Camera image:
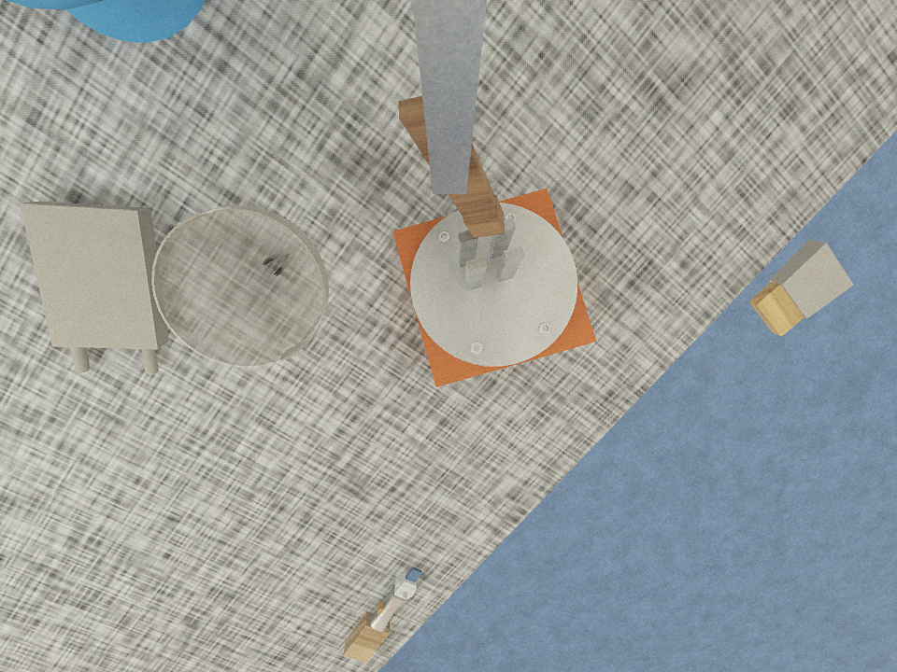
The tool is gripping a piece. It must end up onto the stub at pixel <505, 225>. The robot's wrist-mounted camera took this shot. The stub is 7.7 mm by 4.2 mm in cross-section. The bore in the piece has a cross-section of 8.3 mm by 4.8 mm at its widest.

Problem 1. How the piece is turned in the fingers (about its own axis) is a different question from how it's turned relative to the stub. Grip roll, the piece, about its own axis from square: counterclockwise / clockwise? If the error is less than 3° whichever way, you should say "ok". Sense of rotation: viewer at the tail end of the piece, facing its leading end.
ok
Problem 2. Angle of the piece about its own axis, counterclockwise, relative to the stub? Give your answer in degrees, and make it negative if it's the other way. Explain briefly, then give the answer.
Across its leading end, its midline runs from (472, 227) to (504, 222)
Matched to the stub, that would run from (473, 230) to (503, 219)
So it's rolled about 14° clockwise
Answer: -14
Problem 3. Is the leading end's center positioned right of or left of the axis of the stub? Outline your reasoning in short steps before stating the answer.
Leading end at (488, 225), stub at (505, 225)
Gap along the axis ≈ 6.3 mm
Pushed straight on, it lands at (487, 230)
Its miss has a component of 16.3 px left
Scale that way ≈ 2.47 px/mm
Offset = 16.3 / 2.47 = 6.6 mm
Answer: left
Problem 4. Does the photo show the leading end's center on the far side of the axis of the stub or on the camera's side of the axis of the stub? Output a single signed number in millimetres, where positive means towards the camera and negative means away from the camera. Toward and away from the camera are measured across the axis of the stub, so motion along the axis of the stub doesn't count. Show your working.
Leading end at (488, 225), stub at (505, 225)
Gap along the axis ≈ 6.3 mm
Pushed straight on, it lands at (487, 230)
Its miss has a component of 9.4 px towards the camera
Scale that way ≈ 2.38 px/mm
Offset = 9.4 / 2.38 = 3.9 mm
Answer: 3.9
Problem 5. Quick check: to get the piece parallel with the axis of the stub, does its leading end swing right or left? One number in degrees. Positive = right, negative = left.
-15
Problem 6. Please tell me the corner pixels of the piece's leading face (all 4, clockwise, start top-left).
(472, 216), (503, 211), (505, 234), (473, 238)
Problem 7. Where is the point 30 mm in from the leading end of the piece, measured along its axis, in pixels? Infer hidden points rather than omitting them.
(470, 190)
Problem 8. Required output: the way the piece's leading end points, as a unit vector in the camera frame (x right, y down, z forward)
[0.28, 0.16, 0.95]
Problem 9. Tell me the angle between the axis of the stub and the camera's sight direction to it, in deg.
20°
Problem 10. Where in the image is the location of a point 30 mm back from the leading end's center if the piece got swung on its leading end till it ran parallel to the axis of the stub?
(494, 193)
